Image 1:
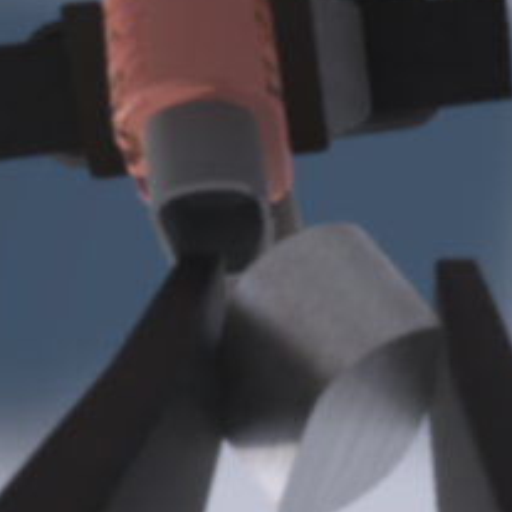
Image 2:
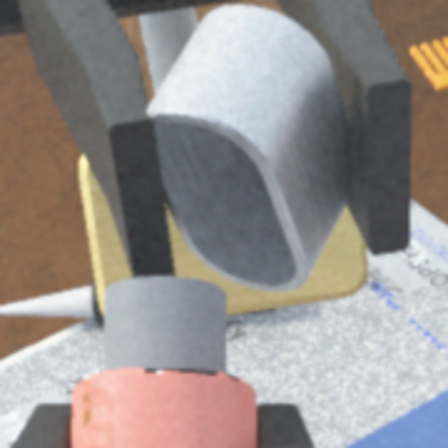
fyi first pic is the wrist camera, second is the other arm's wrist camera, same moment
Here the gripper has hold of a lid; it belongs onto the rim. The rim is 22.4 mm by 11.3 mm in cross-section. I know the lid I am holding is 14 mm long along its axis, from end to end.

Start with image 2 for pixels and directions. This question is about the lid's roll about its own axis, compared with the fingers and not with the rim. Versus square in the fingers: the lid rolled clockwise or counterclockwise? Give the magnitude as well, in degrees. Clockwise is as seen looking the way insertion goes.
Clockwise, 18°
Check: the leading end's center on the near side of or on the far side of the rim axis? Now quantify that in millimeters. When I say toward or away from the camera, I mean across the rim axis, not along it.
Far side, 2.0 mm
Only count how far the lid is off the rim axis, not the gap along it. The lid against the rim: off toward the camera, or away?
away
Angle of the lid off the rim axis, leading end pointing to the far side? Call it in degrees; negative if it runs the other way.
-12
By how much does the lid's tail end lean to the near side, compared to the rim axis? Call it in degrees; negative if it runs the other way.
-12
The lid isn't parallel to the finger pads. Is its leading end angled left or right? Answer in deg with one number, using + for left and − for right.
+35
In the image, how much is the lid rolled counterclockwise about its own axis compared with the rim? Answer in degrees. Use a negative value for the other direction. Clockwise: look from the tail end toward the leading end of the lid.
-23
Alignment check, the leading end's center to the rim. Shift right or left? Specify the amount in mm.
Left, 5.6 mm
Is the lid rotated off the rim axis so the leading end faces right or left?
Left
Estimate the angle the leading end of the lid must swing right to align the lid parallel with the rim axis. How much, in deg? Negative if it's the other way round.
+26
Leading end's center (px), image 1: (284, 327)
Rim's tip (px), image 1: (217, 236)
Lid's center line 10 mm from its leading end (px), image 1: (341, 402)
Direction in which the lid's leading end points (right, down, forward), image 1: [-0.57, -0.69, 0.44]
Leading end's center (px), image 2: (224, 210)
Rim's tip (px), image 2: (167, 314)
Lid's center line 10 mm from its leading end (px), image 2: (265, 137)
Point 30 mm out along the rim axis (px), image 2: (169, 31)
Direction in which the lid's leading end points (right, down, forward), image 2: [-0.44, 0.84, -0.31]
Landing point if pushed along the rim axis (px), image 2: (224, 320)
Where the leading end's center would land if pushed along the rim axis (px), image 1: (270, 220)
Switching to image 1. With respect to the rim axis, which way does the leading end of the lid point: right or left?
Left
